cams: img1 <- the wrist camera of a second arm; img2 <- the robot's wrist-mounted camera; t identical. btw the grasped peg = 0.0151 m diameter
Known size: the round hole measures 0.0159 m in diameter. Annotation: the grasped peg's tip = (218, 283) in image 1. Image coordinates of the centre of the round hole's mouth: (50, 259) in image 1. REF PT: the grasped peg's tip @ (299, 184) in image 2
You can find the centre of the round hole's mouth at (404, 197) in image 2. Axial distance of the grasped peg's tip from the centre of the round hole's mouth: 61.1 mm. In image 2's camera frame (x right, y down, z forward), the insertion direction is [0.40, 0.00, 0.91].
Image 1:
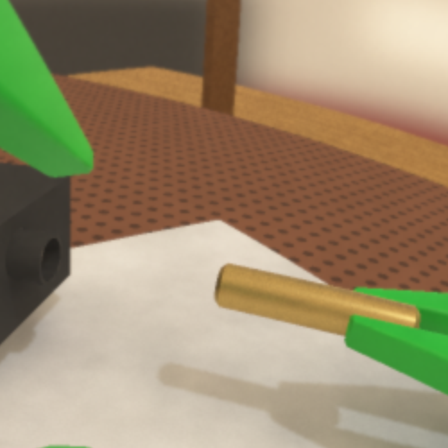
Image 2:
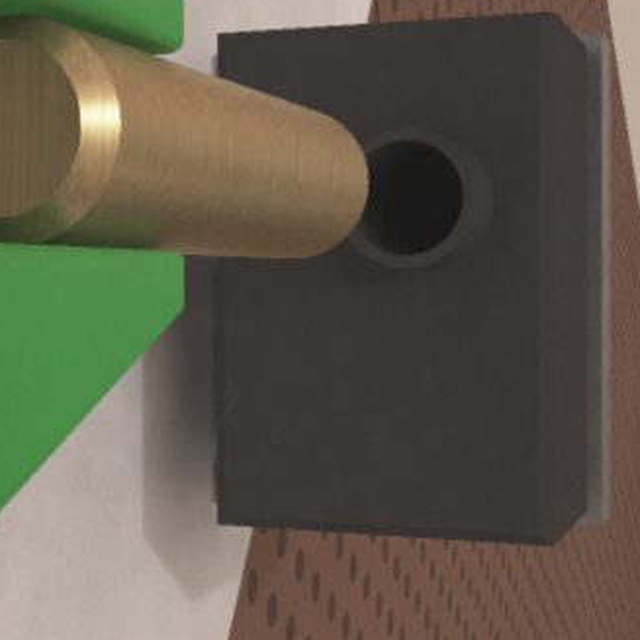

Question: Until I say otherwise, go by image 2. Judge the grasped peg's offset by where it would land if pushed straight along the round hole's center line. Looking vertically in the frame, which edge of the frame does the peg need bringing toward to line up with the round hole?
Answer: The top edge

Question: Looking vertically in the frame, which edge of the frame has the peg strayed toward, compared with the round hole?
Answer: The bottom edge

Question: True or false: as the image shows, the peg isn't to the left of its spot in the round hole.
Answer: True

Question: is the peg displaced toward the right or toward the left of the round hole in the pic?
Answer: toward the right
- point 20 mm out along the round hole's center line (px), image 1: (102, 269)
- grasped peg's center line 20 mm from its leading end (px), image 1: (276, 296)
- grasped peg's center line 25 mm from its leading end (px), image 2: (219, 169)
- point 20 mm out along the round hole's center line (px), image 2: (369, 190)
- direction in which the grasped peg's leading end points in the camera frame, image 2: [0.40, 0.00, 0.91]
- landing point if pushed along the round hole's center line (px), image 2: (426, 208)
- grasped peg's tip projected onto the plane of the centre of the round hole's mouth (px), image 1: (52, 250)
